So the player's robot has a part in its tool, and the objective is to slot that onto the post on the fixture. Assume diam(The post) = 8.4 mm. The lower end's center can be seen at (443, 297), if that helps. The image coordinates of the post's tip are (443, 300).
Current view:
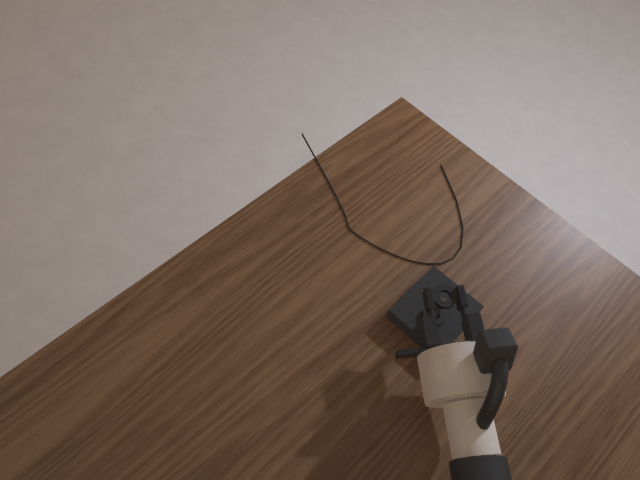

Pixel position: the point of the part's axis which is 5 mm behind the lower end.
(444, 295)
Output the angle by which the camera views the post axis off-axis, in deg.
30°
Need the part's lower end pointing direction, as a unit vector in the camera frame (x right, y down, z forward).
[-0.06, 0.45, 0.89]
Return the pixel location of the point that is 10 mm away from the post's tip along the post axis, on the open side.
(446, 296)
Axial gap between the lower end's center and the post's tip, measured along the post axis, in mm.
1.1 mm
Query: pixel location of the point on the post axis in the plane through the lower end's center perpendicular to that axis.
(443, 299)
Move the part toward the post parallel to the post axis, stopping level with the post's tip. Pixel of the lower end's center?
(443, 297)
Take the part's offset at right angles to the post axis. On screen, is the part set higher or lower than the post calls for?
higher
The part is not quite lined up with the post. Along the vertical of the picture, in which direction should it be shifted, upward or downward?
Downward
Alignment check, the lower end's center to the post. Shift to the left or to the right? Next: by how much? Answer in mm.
right, 0.1 mm
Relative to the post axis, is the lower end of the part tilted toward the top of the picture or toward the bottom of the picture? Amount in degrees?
up, 4°
